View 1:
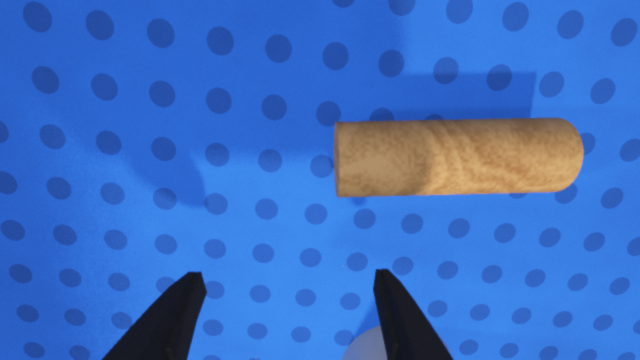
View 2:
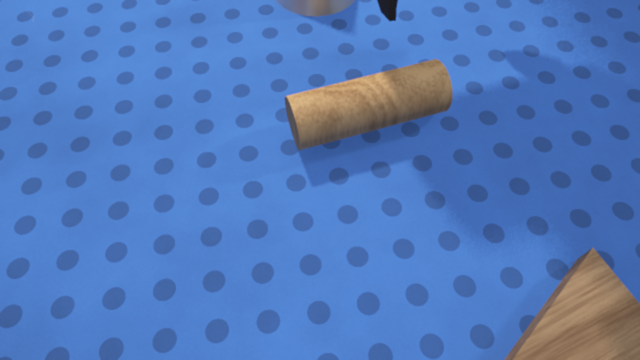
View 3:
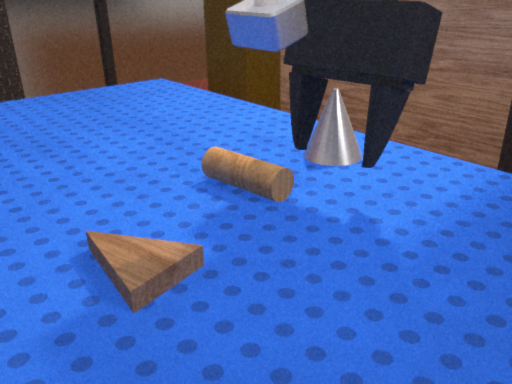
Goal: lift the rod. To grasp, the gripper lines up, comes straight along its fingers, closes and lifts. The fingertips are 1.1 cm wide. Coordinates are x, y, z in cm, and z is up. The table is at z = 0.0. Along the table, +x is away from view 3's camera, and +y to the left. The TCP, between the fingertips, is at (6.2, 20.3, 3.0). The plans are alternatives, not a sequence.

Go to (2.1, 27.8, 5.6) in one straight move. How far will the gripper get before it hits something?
All the way

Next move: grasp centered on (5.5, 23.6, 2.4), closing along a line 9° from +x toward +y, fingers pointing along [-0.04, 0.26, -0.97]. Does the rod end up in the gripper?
No.

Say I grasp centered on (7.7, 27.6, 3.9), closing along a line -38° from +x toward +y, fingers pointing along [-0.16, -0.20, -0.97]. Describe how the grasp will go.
The fingers miss it, and close on air.

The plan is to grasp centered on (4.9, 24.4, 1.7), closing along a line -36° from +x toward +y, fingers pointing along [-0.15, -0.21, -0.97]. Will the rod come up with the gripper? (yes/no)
yes

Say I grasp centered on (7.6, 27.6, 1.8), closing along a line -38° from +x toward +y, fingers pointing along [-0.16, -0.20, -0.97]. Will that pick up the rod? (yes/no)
yes

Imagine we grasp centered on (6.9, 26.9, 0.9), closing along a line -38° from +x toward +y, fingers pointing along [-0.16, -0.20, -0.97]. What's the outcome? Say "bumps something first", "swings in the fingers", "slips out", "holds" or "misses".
holds
